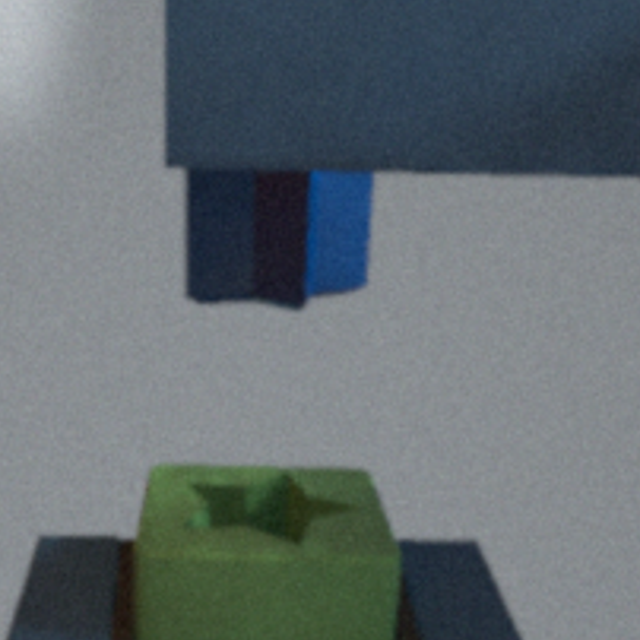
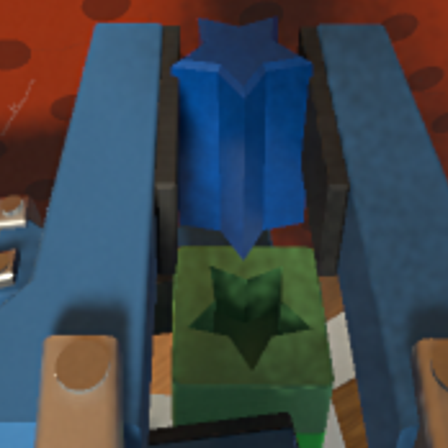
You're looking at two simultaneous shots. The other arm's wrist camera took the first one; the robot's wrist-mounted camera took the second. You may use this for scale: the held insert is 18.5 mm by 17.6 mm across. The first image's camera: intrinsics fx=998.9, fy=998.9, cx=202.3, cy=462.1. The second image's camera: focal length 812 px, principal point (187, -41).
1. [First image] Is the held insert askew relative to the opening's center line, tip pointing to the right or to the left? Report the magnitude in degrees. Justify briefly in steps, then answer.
Tip at (267, 292)
10 mm back along its center line: (270, 188)
If it were straight, that would be at (271, 187)
The difference has a component of 1.4 px to the left
At about 10.56 px/mm, that's 1.4 / 10.56 = 0.1 mm
Its tail end leans asin(0.1 / 10) = 1° that way, so its tip points to the right
Answer: 1 degree right

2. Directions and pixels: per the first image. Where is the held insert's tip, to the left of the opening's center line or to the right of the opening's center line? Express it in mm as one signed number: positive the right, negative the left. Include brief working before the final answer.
Tip at (267, 292), opening at (263, 505)
Gap along the axis ≈ 23.6 mm
Pushed straight in, it lands at (259, 513)
Its miss has a component of 3.8 px to the left
Scale that way ≈ 9.3 px/mm
Offset = 3.8 / 9.3 = 0.4 mm
Answer: -0.4

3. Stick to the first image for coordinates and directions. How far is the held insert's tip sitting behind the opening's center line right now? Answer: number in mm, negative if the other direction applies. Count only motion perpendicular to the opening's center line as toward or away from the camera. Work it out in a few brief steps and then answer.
The first image: tip at (267, 292), opening at (263, 505)
The second image: tip at (240, 211), opening at (248, 310)
Let g be the gap along the axis, d the offset away from the first image's camera, and s the offset to the right in the first image
s ≈ -0.4 mm
In the first image it looks 20.9 mm out along the axis: 0.92 g + 0.39 d = 20.9
In the second image it looks -2.2 mm across the axis (right is positive): 1.0 d + 0.07 s = -2.2
Solving: g = 23.6 mm, d = -2.2 mm
Answer: -2.2
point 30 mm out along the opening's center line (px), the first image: (274, 224)
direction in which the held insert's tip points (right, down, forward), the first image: [0.00, 0.93, 0.38]
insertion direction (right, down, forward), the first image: [-0.02, 0.94, 0.35]
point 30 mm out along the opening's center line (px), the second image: (256, 184)
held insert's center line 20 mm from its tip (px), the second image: (240, 112)
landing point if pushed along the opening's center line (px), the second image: (235, 307)
